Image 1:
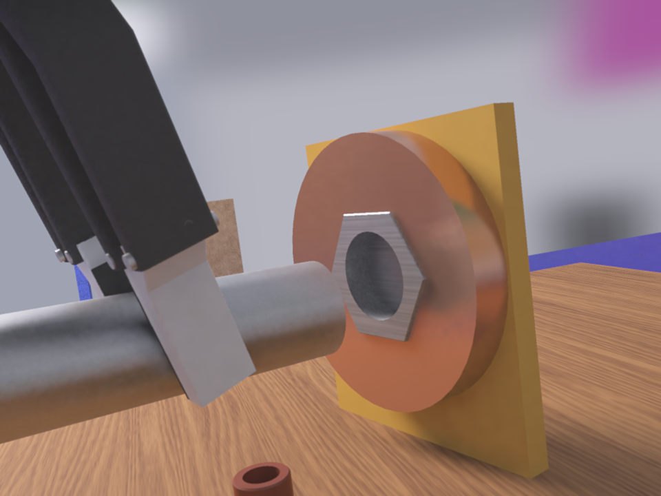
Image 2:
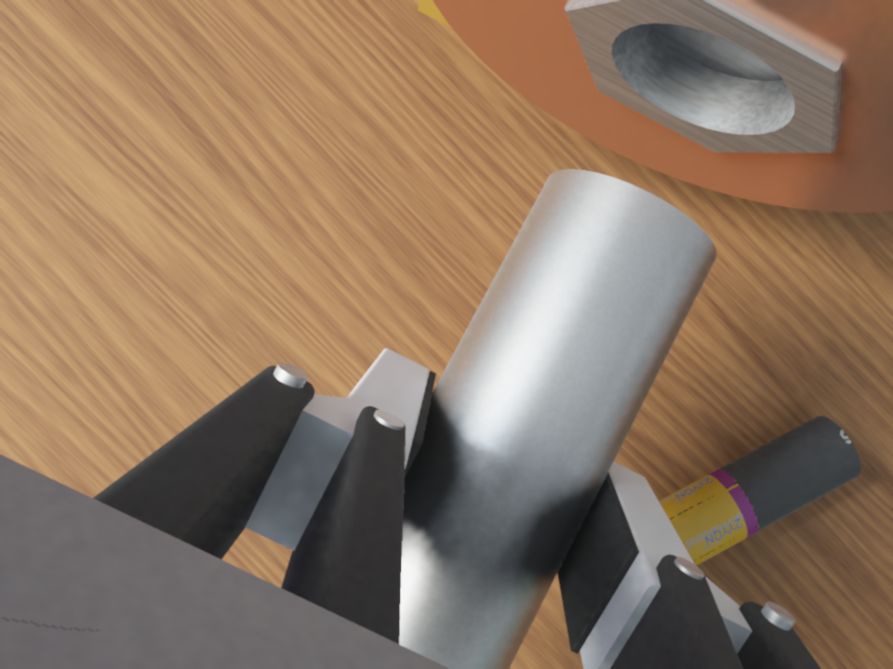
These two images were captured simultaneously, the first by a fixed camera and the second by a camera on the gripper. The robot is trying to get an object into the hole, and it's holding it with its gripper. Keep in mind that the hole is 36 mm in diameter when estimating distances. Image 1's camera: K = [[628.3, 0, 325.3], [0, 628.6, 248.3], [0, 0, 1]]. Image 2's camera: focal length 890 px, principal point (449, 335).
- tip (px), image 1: (318, 307)
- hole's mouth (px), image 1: (372, 276)
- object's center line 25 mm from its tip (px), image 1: (259, 321)
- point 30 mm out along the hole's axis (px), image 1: (310, 291)
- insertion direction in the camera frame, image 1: [0.81, -0.16, 0.56]
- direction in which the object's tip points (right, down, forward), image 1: [0.83, -0.14, 0.53]
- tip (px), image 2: (629, 220)
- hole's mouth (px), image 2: (699, 82)
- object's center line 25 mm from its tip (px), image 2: (570, 333)
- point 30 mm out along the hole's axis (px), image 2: (632, 223)
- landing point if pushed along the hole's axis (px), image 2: (689, 96)
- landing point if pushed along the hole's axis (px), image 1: (375, 292)
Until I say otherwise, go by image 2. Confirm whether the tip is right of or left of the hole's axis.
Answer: left
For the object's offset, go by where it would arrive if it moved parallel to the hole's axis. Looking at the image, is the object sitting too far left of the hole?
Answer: Yes
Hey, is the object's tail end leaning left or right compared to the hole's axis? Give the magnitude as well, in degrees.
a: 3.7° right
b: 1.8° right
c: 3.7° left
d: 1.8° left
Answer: d
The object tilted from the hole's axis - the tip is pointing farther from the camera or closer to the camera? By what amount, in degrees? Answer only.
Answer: 1.9° farther
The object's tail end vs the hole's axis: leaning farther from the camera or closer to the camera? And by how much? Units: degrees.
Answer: 1.9° closer
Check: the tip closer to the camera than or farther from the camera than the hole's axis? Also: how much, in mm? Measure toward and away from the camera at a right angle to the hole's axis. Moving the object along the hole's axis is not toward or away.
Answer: 7 mm farther
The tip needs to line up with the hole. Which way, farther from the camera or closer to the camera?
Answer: closer
